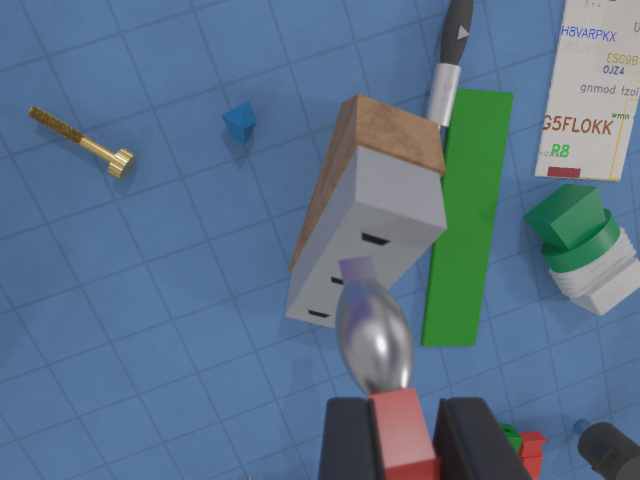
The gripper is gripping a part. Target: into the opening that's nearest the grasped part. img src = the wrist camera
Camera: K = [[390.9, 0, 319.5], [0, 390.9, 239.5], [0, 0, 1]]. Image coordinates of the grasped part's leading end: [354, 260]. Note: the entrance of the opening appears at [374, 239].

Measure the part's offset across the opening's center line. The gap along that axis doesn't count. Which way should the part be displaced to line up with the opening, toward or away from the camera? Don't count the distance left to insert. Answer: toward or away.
away
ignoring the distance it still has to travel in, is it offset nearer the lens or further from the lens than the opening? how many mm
nearer the lens, 3 mm
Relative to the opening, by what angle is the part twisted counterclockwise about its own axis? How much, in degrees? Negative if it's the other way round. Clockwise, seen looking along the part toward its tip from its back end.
+20
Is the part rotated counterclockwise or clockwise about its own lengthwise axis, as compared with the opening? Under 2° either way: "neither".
counterclockwise
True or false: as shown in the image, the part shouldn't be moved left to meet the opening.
True
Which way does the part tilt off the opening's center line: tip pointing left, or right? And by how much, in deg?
15° left
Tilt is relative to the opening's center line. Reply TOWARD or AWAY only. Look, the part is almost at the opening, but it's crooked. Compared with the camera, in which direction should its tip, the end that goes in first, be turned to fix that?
AWAY
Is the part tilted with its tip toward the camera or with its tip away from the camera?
It's tilted 7° with its tip toward the camera.
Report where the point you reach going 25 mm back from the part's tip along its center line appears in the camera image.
[374, 341]
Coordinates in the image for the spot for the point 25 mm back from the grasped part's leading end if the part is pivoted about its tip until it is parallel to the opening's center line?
[350, 339]
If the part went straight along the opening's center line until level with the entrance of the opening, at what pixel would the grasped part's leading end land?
[355, 233]
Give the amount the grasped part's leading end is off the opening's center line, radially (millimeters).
7
